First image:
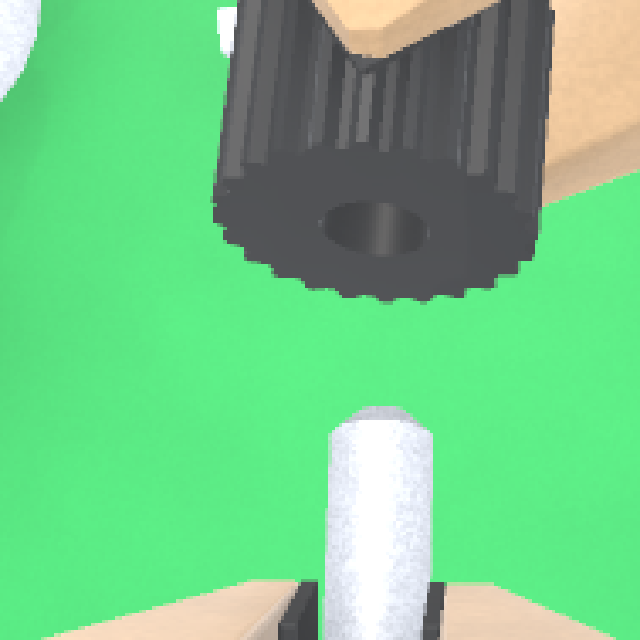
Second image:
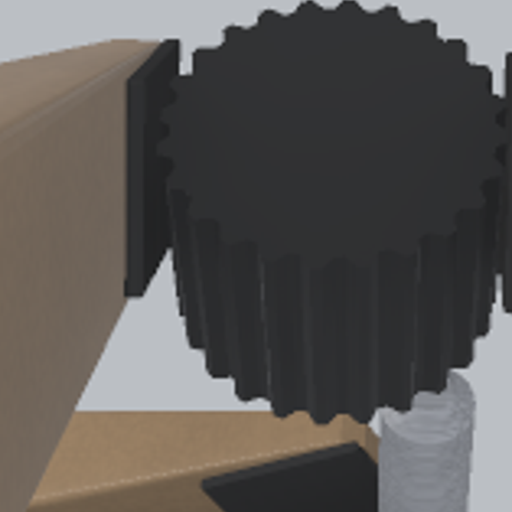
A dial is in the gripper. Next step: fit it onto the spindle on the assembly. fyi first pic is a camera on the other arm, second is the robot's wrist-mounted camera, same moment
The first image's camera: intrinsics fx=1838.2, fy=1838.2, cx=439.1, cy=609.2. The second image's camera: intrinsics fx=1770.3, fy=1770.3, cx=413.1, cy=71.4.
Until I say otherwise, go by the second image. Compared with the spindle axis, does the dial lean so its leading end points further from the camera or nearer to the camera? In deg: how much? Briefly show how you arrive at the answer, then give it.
Leading end at (337, 287)
10 mm back along its center line: (335, 209)
If it were straight, that would be at (336, 203)
The difference has a component of 6.2 px nearer to the camera
At about 10.04 px/mm, that's 6.2 / 10.04 = 0.6 mm
Its tail end leans asin(0.6 / 10) = 3° that way, so its leading end points further from the camera
Answer: 3° further
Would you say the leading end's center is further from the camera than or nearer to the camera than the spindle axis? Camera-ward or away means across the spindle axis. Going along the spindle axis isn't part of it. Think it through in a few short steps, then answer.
The second image: leading end at (337, 287), spindle at (428, 389)
The first image: leading end at (375, 229), spindle at (382, 416)
Let g be the gap along the axis, d the offset away from the second image's camera, and s the offset to the right in the second image
s ≈ -7.5 mm
In the second image it looks 7.6 mm out along the axis: 0.58 g + 0.81 d + 0.03 s = 7.6
In the first image it looks 14.2 mm out along the axis: 0.92 g - 0.01 d - 0.38 s = 14.2
Solving: g = 12.3 mm, d = 0.8 mm
Answer: Further
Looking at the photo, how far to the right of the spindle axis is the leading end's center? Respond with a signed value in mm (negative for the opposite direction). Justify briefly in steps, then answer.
Leading end at (337, 287), spindle at (428, 389)
Gap along the axis ≈ 12.3 mm
Pushed straight on, it lands at (338, 379)
Its miss has a component of 89.4 px to the left
Scale that way ≈ 11.95 px/mm
Offset = 89.4 / 11.95 = 7.5 mm
Answer: -7.5
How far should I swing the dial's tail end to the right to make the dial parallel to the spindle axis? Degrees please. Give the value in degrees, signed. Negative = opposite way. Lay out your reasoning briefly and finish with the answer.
Leading end at (337, 287)
10 mm back along its center line: (335, 209)
If it were straight, that would be at (336, 203)
The difference has a component of 0.2 px to the left
At about 13.35 px/mm, that's 0.2 / 13.35 = 0.0 mm
Its tail end leans asin(0.0 / 10) = 0° that way
Answer: 0
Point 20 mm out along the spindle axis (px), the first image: (389, 188)
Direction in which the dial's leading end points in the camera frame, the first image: [-0.08, 0.96, -0.28]
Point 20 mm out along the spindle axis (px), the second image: (435, 233)
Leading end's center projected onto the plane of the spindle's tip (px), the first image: (370, 377)
